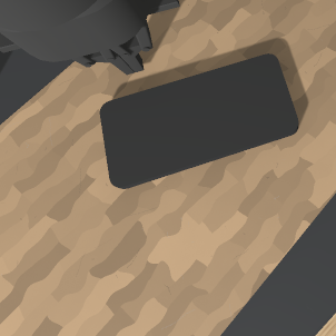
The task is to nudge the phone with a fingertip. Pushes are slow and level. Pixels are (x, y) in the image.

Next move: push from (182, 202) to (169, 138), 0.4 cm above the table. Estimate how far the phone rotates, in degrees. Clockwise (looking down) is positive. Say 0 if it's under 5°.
18

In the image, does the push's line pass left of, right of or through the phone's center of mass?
Left of it

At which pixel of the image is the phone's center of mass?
(199, 118)

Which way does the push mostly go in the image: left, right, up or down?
up
